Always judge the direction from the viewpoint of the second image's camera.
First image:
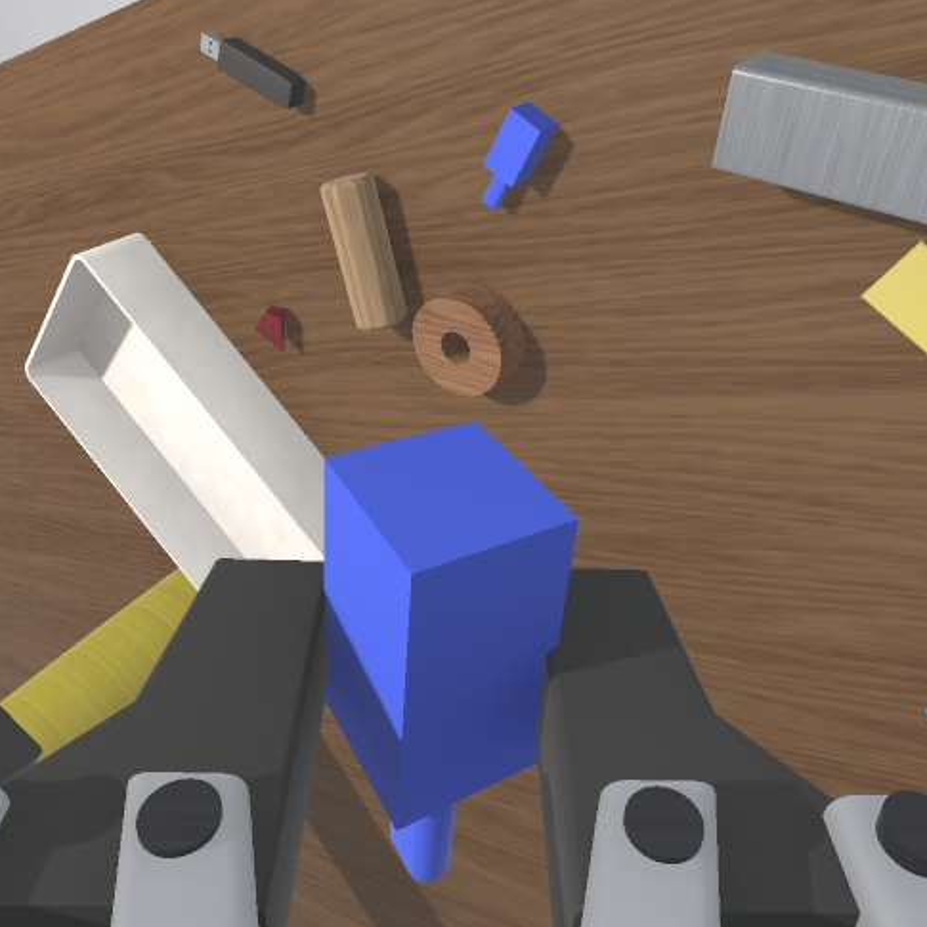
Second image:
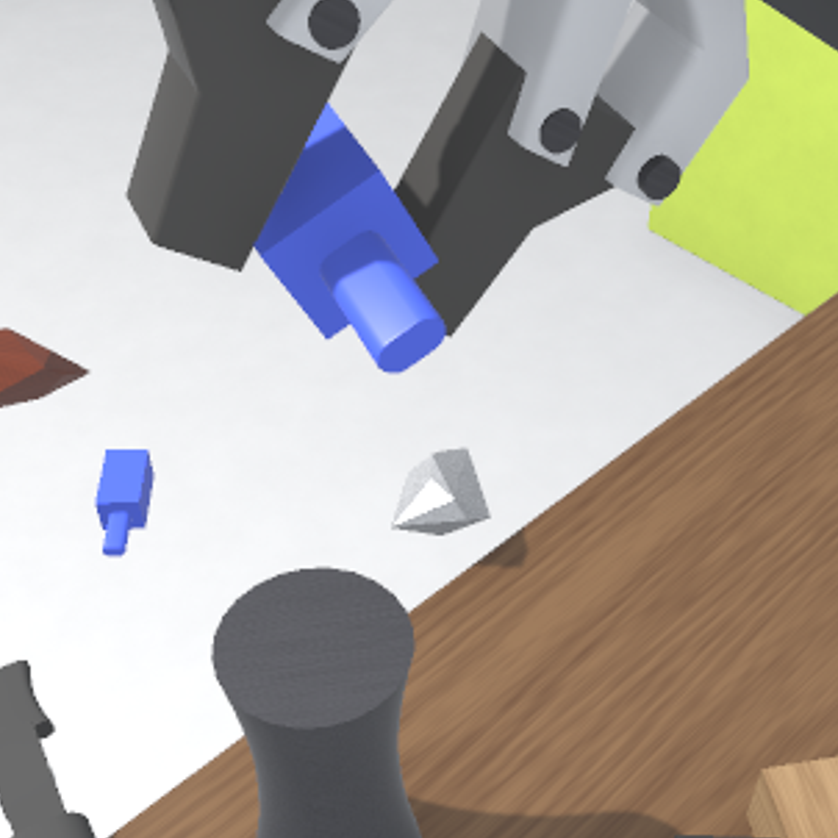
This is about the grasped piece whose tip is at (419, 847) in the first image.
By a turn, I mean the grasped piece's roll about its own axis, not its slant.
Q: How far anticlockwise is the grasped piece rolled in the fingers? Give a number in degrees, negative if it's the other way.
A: -30
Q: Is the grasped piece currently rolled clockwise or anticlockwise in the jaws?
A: clockwise
